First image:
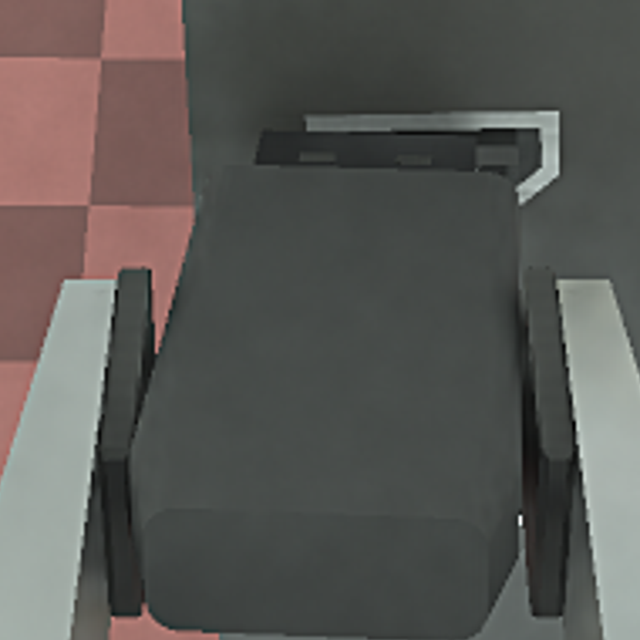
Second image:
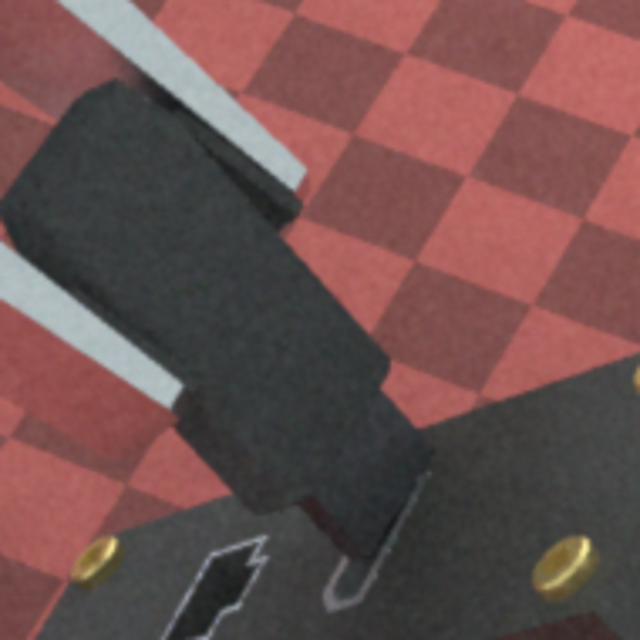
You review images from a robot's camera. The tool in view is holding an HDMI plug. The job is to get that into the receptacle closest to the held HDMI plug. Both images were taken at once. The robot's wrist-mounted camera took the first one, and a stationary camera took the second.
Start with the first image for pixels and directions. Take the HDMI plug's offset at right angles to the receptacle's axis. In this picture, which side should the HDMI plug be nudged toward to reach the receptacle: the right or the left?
It should be nudged toward the right.
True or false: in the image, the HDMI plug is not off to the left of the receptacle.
False
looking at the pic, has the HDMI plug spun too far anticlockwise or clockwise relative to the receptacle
clockwise
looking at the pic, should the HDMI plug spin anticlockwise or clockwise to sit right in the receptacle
anticlockwise
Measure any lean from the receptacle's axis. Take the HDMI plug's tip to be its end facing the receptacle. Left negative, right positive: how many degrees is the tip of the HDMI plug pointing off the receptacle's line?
2°
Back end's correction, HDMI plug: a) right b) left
a
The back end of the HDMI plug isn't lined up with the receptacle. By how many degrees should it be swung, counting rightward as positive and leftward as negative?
+2°
